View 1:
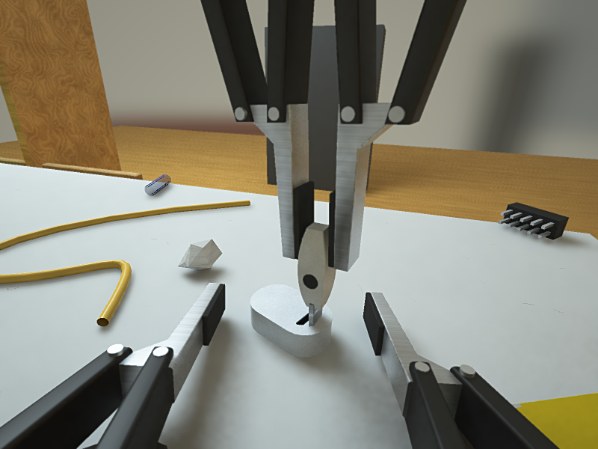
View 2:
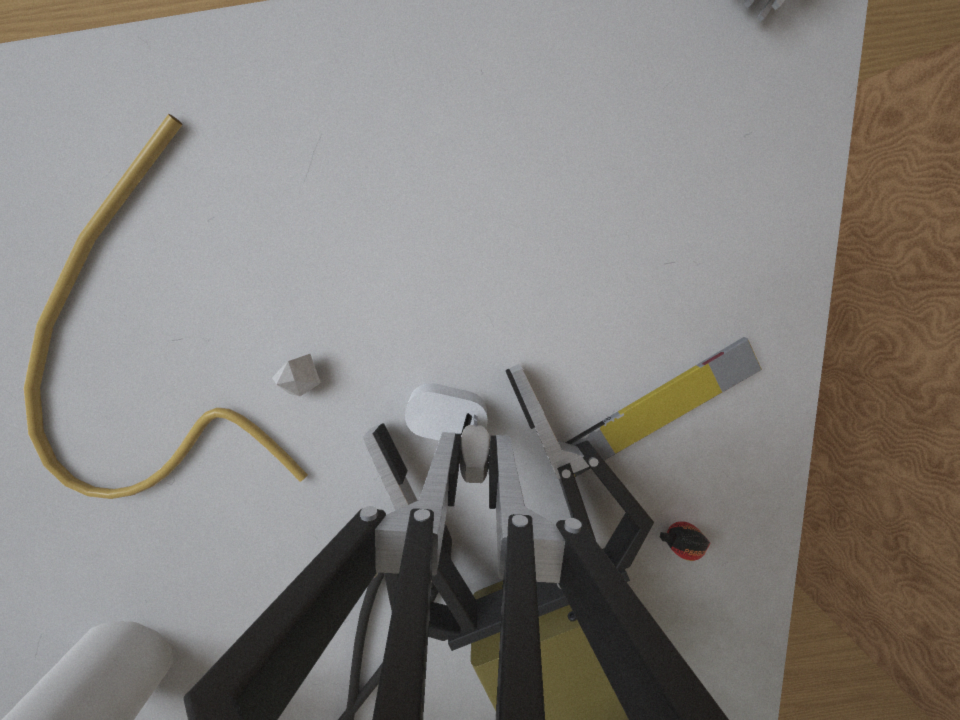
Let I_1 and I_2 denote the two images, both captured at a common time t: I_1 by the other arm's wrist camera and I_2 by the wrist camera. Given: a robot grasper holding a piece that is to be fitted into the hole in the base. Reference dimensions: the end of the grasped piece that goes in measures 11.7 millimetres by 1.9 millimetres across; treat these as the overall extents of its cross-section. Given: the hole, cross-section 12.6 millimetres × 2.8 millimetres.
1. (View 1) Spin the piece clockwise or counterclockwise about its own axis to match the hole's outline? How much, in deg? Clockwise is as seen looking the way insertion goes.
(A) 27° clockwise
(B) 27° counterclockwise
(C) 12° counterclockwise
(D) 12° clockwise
D
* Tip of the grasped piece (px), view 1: [316, 319]
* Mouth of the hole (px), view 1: [307, 317]
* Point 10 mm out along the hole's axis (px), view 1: [308, 300]
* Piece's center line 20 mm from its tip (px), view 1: [316, 282]
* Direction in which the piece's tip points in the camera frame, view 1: [0.00, 0.92, 0.38]
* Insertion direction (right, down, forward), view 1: [-0.02, 0.91, 0.40]
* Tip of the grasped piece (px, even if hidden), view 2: [475, 424]
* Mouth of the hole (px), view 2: [466, 424]
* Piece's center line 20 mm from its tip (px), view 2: [474, 443]
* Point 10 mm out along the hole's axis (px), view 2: [467, 433]
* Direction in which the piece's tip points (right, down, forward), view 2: [-0.01, -0.28, 0.96]
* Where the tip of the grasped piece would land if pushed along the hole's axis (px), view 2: [475, 424]
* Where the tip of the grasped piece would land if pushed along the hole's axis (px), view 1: [316, 320]
